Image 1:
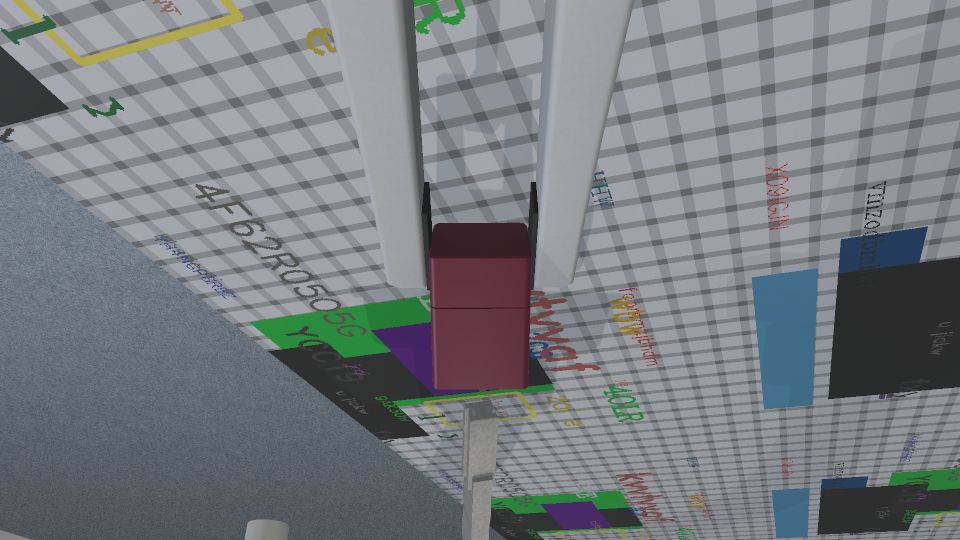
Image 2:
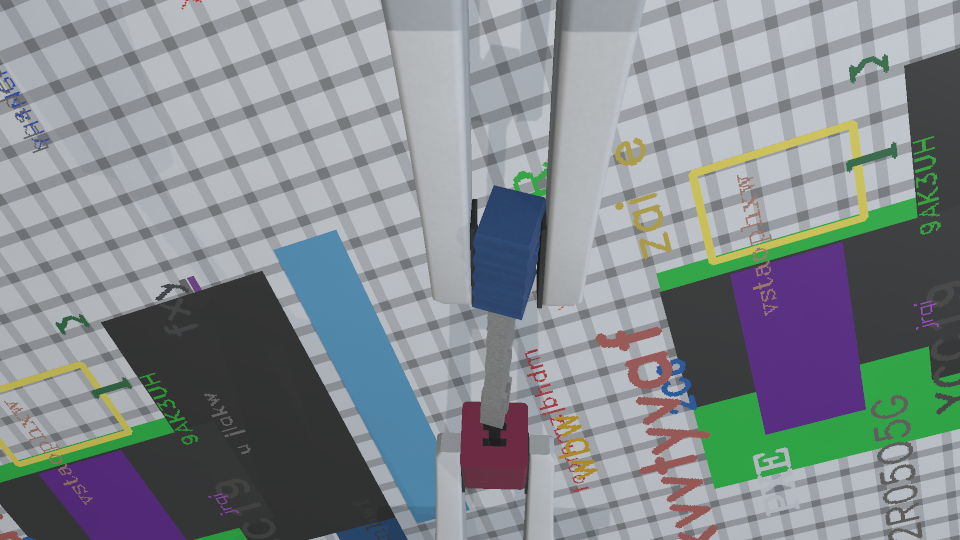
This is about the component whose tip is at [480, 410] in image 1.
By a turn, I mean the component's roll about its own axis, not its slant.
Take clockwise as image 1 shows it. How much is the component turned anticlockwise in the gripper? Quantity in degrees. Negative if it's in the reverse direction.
15

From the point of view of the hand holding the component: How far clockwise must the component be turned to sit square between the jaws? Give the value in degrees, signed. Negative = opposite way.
-15
